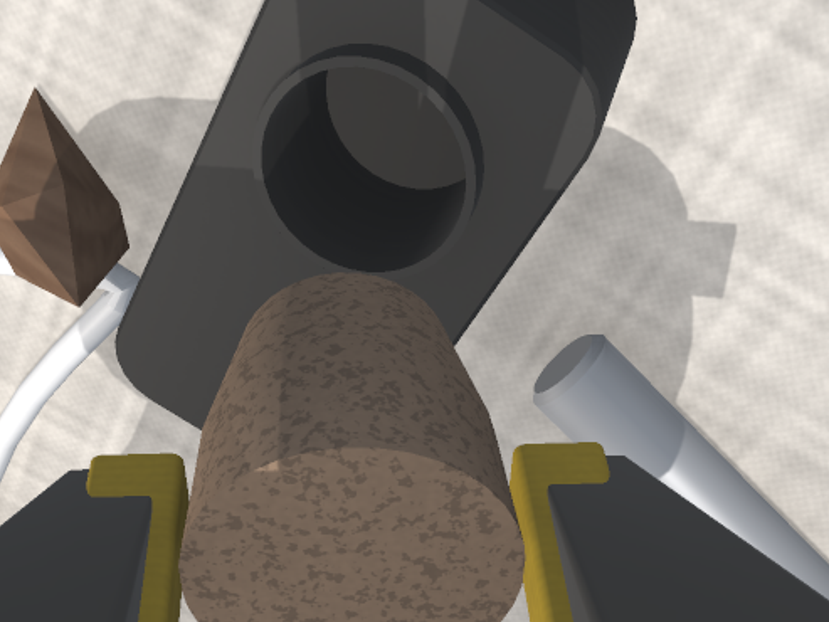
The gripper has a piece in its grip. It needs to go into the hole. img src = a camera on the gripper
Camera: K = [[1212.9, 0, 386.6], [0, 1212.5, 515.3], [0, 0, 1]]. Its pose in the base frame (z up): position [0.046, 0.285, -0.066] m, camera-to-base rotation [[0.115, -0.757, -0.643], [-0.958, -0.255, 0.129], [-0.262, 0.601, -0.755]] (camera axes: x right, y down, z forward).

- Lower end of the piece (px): (344, 361)
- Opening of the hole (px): (361, 174)
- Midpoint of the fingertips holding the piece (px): (349, 475)
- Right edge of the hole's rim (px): (465, 186)
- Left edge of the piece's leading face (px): (240, 367)
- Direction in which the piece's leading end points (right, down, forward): [-0.05, -0.71, 0.71]
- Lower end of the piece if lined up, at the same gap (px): (234, 353)
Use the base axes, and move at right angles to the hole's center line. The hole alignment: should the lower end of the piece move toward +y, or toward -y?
+y
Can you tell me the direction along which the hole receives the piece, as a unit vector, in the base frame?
[0.00, 0.00, -1.00]
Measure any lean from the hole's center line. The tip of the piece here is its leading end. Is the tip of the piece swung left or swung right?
It's swung left.
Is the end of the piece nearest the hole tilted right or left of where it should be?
left
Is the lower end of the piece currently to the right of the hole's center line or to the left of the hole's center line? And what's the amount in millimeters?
Right, 11.6 mm
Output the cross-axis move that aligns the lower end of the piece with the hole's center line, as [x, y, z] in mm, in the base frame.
[-2.3, 11.4, 0.0]
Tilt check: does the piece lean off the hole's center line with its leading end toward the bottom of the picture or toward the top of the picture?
Up
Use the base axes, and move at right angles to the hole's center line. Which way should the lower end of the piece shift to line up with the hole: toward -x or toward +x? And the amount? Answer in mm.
-x, 2.3 mm
